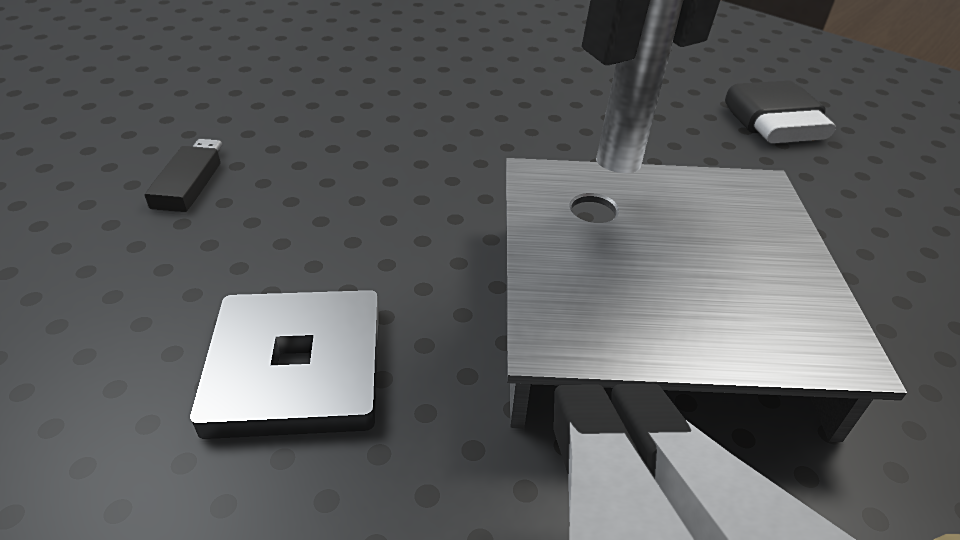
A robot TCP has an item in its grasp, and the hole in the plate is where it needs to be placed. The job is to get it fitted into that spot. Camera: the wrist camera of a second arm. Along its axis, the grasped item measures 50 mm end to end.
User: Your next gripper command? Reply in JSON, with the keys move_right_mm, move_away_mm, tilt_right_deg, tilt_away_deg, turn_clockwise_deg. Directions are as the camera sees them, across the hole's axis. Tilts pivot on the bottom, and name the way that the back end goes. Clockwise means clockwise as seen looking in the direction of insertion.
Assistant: {"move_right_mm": -3.6, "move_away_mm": -3.3, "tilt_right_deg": -1, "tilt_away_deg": -7, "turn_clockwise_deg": 0}
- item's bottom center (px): (618,162)
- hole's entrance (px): (594,207)
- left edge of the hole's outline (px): (571,203)
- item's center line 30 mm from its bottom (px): (647,35)
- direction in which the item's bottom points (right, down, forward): [-0.09, 0.81, 0.58]
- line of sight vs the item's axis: 65.0°
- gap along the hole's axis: 11.9 mm
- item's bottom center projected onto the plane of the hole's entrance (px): (610,202)
